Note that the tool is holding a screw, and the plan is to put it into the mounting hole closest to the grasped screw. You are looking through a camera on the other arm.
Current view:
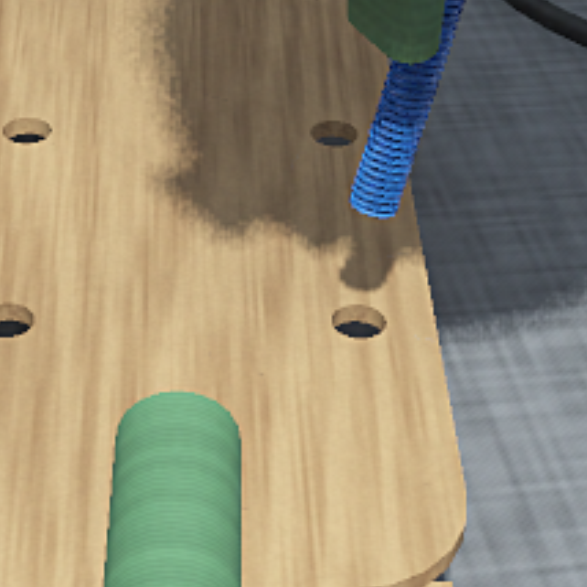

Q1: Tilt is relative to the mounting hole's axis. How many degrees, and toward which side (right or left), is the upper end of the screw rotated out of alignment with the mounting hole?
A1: 11° to the right

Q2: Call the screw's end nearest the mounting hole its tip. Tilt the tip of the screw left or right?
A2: Right

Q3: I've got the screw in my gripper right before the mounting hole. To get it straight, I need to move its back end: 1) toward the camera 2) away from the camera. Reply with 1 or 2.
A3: 1
